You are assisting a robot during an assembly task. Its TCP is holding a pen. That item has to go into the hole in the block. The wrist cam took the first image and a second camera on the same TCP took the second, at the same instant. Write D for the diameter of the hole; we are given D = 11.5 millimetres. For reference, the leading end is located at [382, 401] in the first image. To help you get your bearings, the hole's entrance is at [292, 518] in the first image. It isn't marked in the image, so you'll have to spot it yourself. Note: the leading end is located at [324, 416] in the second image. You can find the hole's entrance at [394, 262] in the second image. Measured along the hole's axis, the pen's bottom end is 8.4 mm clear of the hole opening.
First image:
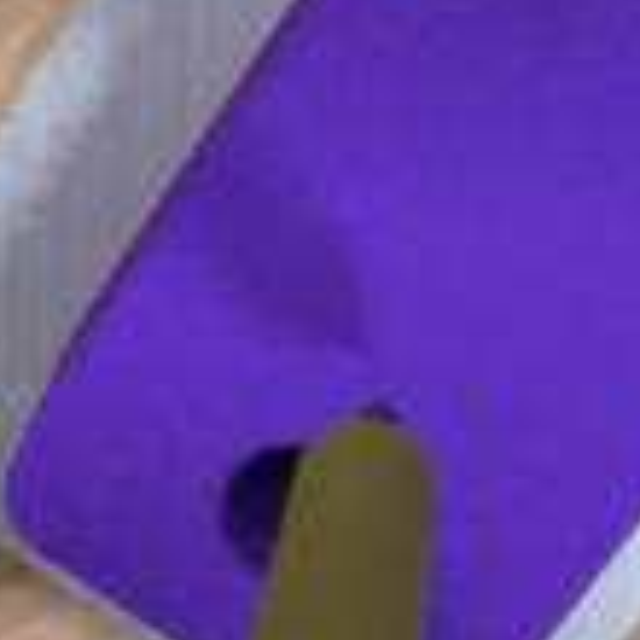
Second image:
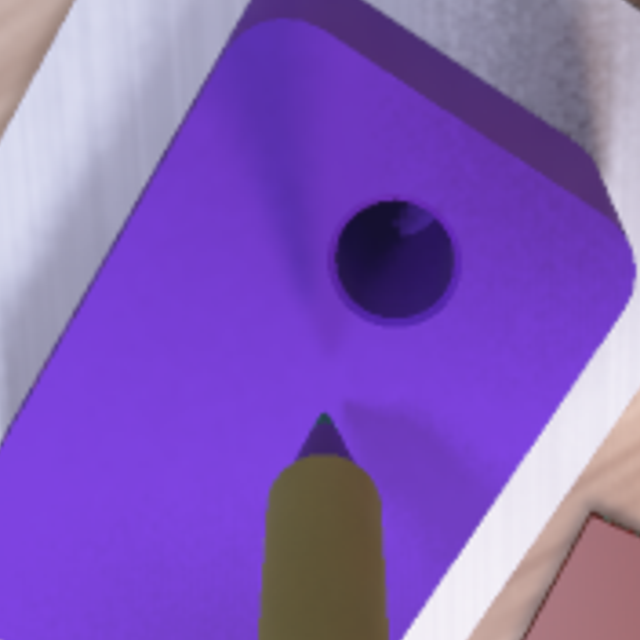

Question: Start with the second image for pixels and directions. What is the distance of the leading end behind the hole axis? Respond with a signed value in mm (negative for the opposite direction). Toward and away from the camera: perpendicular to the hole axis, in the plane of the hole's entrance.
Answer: 13.1

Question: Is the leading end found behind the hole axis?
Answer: Yes

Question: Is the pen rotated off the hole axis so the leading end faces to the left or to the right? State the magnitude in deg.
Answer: Left, 2 degrees

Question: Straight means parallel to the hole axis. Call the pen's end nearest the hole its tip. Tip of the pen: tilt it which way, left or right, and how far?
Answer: 2° to the right

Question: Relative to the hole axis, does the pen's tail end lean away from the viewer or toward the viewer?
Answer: Away

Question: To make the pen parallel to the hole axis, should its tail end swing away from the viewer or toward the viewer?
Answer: Toward
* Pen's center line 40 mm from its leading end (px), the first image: [350, 572]
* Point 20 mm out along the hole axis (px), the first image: [278, 608]
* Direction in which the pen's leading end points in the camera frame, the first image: [0.10, -0.39, 0.92]
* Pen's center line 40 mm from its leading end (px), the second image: [324, 596]
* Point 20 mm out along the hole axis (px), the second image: [394, 320]
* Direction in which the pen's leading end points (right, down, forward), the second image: [-0.11, -0.47, 0.88]
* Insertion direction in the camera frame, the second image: [-0.08, -0.45, 0.89]
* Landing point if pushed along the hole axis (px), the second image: [327, 389]
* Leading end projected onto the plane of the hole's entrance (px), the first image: [385, 369]
